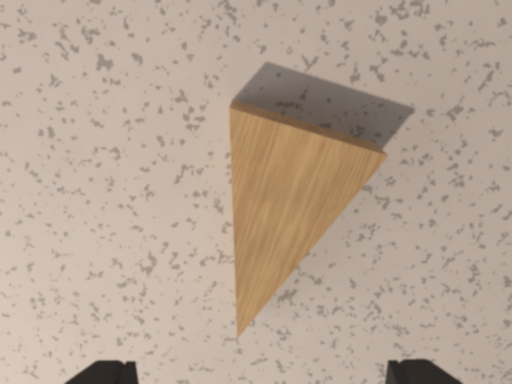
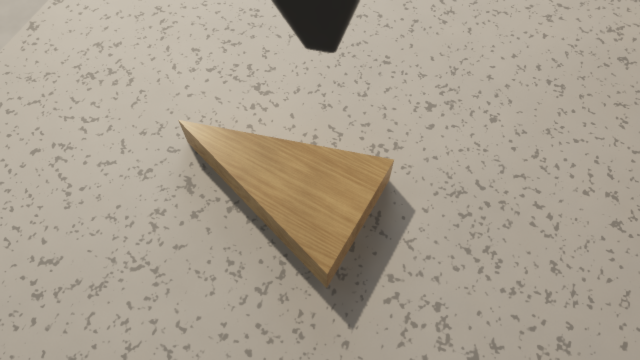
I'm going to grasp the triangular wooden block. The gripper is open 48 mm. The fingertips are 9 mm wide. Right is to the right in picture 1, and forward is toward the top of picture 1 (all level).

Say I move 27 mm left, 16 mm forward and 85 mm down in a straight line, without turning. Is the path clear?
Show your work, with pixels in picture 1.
Path of the gripper's tip: (261, 375) to (189, 165)
Height above the table: 142 mm to 56 mm
Nothing is in the way.
Answer: Yes.
